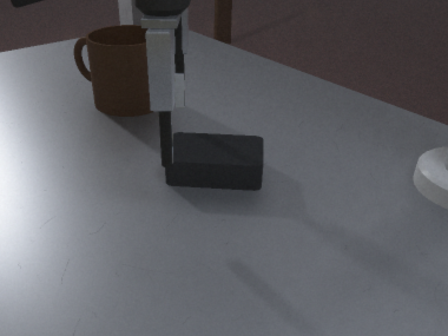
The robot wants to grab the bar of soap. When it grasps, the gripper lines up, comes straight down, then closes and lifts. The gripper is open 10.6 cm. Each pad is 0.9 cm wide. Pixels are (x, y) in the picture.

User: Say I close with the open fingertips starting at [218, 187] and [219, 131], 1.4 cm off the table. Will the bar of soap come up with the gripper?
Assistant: Yes
